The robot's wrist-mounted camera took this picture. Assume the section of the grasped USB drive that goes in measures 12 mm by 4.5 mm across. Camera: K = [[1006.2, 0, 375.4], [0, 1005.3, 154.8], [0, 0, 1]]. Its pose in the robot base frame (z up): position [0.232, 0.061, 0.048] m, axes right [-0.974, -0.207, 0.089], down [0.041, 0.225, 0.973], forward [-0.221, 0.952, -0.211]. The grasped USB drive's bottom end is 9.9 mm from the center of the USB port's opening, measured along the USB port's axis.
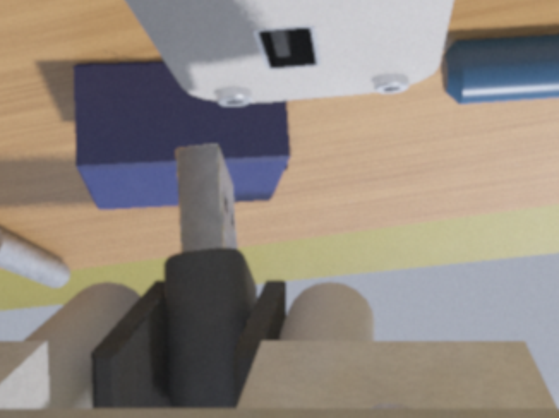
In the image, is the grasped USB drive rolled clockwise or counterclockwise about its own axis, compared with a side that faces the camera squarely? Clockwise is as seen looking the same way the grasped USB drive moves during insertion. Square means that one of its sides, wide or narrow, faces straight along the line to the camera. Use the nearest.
Counterclockwise

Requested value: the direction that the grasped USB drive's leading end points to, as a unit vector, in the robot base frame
[0.00, 0.18, -0.98]

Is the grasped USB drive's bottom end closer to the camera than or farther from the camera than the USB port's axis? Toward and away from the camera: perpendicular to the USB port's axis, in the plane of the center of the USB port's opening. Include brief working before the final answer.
Leading end at (205, 166), USB port at (289, 48)
Gap along the axis ≈ 9.9 mm
Pushed straight in, it lands at (200, 80)
Its miss has a component of 27.0 px farther from the camera
Scale that way ≈ 2.83 px/mm
Offset = 27.0 / 2.83 = 9.5 mm
Final answer: Farther

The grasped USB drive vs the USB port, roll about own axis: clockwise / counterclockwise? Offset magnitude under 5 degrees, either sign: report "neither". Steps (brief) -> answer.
Across its leading end, its midline runs from (185, 168) to (225, 164)
Matched to the USB port, that would run from (185, 168) to (225, 163)
So it's rolled about 1° clockwise
Final answer: neither

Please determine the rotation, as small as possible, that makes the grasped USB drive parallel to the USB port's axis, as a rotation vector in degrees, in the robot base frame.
[-11, 0, 0]

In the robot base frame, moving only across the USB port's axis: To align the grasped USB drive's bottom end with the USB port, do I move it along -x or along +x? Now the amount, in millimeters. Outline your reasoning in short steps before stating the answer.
Move right ≈ 9.7 mm, along [-0.99, -0.10, 0.00]
Move farther from the camera ≈ -9.5 mm, along [-0.10, 0.99, 0.00]
x: 9.7 × -0.99 + -9.5 × -0.1 = -8.7 mm
Final answer: -x, 8.7 mm

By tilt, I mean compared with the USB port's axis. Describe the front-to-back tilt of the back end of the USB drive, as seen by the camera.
Leaning toward the camera

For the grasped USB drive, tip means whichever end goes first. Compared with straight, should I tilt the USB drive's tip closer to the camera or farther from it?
Closer to the camera.
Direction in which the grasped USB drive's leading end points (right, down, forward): [-0.12, -0.92, 0.38]
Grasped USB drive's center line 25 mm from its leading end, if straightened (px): (218, 398)
